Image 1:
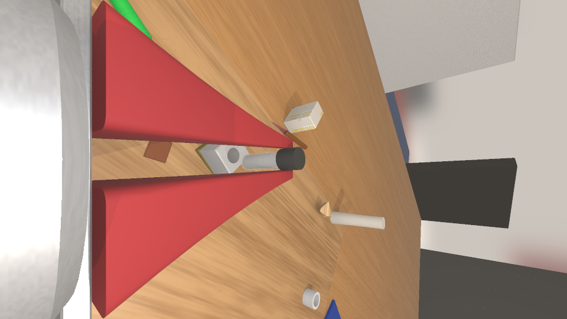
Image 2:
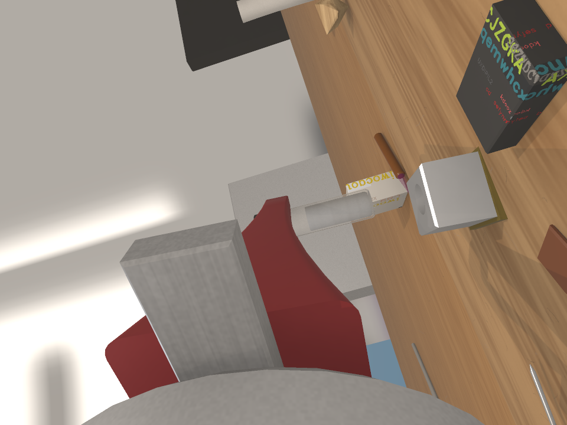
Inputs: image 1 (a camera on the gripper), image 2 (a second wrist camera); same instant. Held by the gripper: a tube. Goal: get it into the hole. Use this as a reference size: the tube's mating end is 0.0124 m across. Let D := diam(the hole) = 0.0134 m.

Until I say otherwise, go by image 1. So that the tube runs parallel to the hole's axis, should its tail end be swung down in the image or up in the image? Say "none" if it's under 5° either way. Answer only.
none

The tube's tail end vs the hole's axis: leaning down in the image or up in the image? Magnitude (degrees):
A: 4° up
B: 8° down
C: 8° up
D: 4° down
A

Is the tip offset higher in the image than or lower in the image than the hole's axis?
Lower

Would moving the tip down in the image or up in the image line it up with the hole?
Up

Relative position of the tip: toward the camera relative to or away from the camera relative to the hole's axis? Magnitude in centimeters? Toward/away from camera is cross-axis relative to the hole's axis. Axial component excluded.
Toward, 0.5 cm

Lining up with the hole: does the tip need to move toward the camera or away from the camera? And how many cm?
Away, 0.5 cm
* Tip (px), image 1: [246, 162]
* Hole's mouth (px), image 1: [233, 155]
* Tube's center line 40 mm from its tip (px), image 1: [288, 159]
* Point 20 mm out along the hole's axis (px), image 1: [250, 155]
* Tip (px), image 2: [371, 202]
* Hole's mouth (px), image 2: [419, 199]
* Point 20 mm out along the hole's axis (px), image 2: [373, 208]
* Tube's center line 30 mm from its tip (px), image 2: [301, 220]
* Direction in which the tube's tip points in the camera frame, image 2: [0.96, -0.25, -0.13]
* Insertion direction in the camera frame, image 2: [0.97, -0.20, -0.10]
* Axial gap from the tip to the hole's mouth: 2.1 cm
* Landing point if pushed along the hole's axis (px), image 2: [423, 192]
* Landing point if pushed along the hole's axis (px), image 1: [228, 162]

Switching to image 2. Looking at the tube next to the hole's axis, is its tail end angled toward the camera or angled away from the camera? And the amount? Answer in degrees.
Away, 2°
